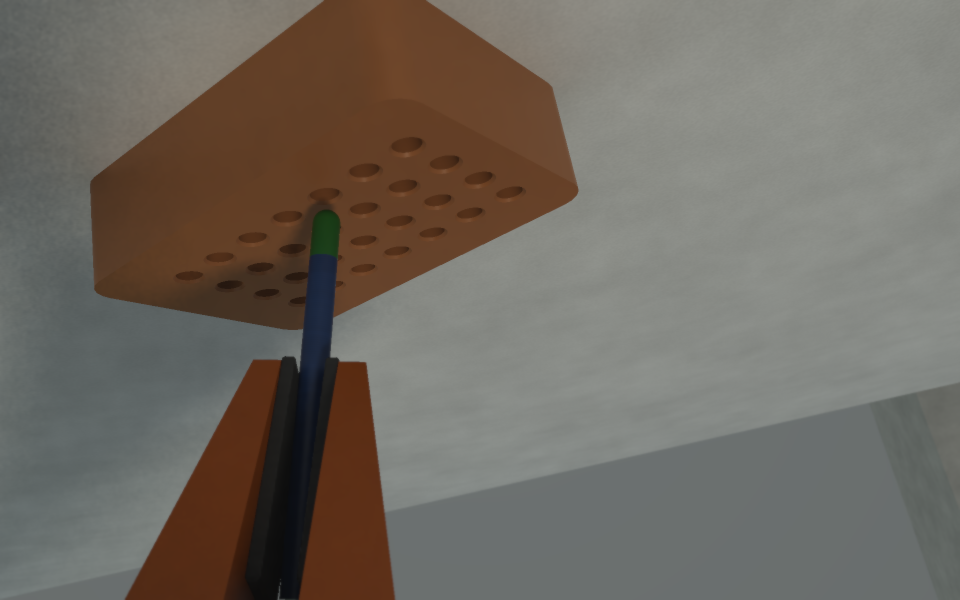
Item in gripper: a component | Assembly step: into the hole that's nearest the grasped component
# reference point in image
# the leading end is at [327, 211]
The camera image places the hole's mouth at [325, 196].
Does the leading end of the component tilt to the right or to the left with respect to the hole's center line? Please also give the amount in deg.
12° right
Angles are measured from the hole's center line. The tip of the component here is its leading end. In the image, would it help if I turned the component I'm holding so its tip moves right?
No
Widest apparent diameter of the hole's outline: 29 px
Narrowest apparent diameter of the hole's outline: 14 px
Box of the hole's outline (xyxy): [310, 189, 339, 203]
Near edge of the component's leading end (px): [327, 208]
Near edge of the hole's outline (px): [324, 189]
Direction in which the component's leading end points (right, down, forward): [0.01, -0.94, 0.35]
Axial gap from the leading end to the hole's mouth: 2.7 mm
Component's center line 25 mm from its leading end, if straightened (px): [348, 357]
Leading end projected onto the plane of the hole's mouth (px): [325, 196]
